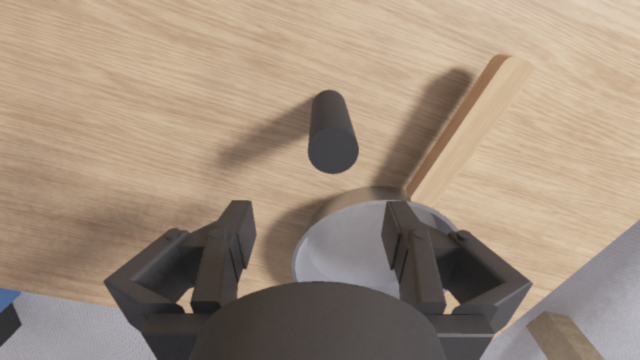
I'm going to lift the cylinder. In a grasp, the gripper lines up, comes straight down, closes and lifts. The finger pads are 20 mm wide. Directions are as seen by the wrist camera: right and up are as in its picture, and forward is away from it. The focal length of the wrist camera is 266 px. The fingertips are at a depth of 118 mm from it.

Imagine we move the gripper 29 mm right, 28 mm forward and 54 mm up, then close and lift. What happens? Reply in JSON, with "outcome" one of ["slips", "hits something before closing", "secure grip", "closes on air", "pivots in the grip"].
{"outcome": "hits something before closing"}
